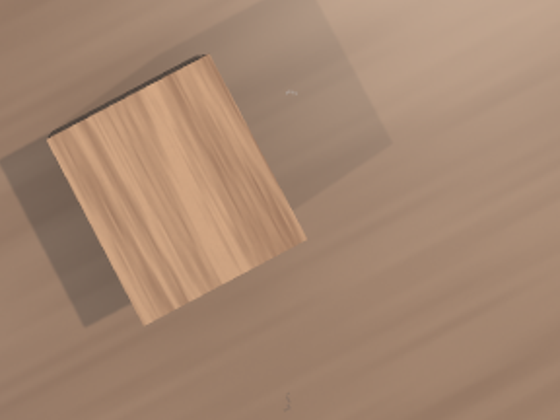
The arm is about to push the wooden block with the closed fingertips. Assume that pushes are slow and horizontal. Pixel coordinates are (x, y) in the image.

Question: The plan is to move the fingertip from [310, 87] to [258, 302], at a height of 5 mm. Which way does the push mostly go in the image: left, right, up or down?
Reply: down

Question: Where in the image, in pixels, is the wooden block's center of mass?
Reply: [171, 181]

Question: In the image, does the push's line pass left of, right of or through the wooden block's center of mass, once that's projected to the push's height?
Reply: Right of it

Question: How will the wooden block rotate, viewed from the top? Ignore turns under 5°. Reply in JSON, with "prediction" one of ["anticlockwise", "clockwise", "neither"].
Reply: {"prediction": "clockwise"}
